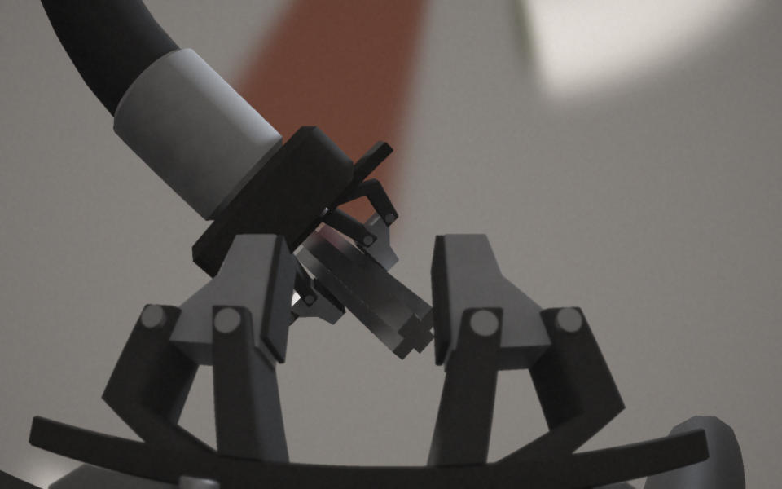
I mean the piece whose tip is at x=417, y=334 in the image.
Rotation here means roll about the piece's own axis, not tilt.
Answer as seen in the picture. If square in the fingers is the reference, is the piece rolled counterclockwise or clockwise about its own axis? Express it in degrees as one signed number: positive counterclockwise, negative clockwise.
-7
